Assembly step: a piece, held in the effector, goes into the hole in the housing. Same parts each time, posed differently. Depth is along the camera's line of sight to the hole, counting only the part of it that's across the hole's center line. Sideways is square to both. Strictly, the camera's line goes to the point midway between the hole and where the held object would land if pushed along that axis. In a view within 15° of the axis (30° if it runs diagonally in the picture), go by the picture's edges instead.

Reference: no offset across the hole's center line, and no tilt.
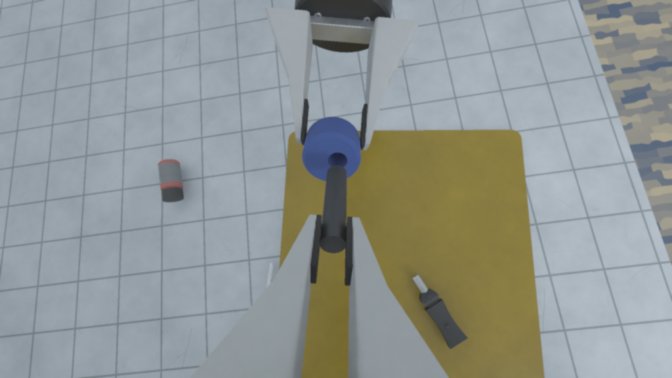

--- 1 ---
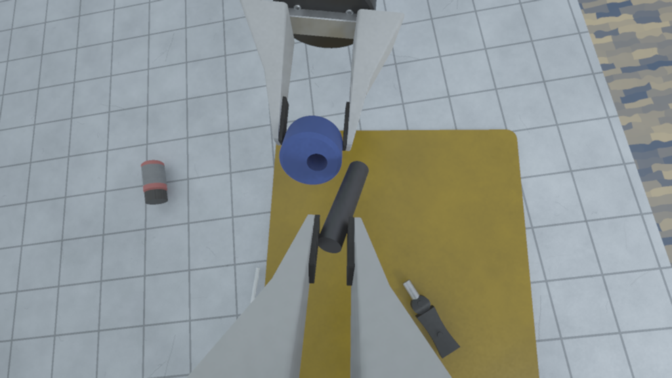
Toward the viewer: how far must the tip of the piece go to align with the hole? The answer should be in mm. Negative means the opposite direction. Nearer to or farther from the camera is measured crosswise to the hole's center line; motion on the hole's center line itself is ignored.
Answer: 0.0
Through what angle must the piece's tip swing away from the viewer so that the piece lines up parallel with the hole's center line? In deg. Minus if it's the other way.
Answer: +7
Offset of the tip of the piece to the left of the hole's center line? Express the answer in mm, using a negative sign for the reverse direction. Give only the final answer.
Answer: -25.3
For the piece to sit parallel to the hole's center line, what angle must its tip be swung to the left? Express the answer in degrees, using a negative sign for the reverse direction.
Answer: +15
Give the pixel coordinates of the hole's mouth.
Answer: [317, 162]

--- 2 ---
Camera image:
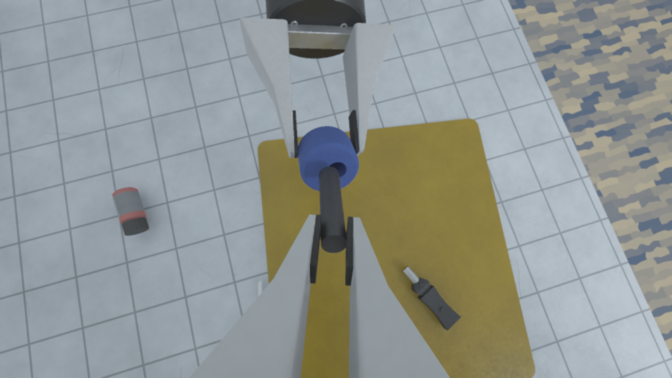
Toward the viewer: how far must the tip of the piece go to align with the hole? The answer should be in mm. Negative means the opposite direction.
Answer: -3.9
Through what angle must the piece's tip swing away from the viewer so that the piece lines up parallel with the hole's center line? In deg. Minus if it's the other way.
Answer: -3
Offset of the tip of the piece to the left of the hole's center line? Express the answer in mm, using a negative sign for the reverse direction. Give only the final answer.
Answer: +5.7
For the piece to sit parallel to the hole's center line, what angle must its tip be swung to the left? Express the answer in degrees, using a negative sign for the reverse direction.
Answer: +6
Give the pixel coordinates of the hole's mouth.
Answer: [337, 170]

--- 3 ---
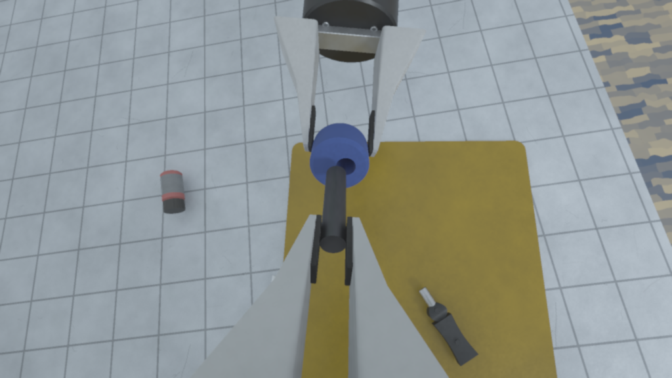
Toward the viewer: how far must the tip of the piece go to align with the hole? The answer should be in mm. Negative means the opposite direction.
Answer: -0.2
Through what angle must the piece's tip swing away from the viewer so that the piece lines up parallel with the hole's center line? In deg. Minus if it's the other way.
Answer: +3
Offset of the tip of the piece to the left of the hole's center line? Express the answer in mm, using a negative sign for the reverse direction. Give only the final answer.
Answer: +5.8
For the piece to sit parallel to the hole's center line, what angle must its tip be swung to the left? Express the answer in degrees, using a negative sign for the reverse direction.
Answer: 0
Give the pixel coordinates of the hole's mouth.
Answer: [345, 166]

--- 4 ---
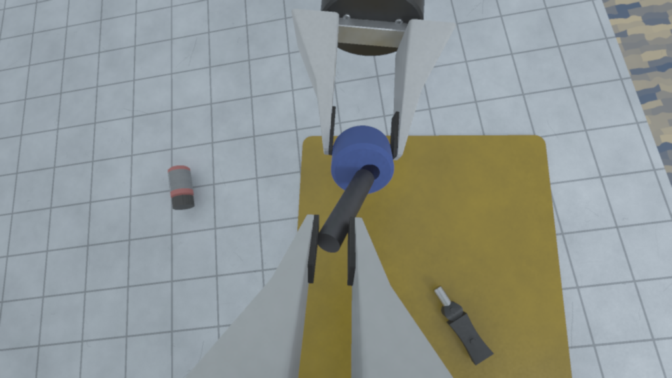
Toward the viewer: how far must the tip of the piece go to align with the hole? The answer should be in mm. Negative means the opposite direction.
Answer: +1.8
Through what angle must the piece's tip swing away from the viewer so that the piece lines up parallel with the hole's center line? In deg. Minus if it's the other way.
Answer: -4
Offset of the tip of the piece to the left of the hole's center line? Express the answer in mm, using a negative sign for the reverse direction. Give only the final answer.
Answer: +3.2
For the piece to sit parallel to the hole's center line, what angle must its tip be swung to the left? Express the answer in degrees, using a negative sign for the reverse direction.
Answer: +20
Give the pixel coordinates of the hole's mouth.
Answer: [369, 172]

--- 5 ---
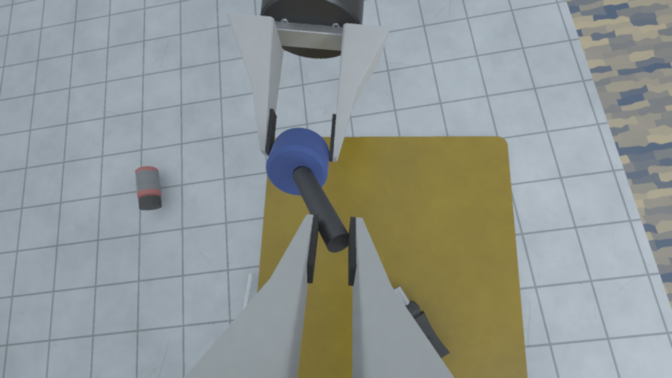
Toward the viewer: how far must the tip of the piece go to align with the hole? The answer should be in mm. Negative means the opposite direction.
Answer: -2.6
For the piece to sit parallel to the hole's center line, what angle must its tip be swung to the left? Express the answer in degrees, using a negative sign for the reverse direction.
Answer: -24
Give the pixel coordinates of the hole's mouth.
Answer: [303, 174]

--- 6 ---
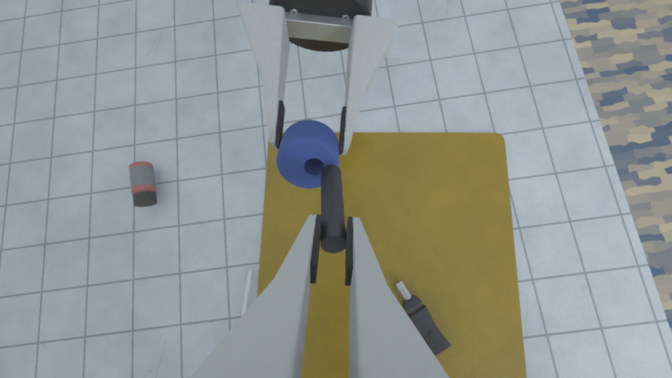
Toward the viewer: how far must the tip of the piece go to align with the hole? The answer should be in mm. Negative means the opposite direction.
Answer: +2.2
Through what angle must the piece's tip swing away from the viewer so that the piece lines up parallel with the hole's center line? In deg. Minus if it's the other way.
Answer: 0
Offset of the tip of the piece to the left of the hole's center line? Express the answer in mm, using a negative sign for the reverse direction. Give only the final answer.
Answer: -10.5
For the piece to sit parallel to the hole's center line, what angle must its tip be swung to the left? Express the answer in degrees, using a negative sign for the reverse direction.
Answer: -2
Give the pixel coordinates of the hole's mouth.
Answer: [314, 166]

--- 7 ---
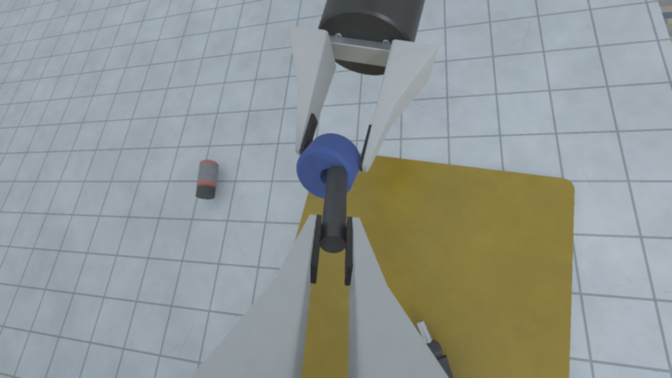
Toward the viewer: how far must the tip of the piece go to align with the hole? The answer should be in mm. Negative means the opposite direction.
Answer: -6.9
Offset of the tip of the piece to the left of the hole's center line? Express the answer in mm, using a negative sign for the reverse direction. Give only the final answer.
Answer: -2.9
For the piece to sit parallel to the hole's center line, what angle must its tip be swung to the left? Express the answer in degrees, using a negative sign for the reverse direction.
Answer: -15
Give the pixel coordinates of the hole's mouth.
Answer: [329, 177]
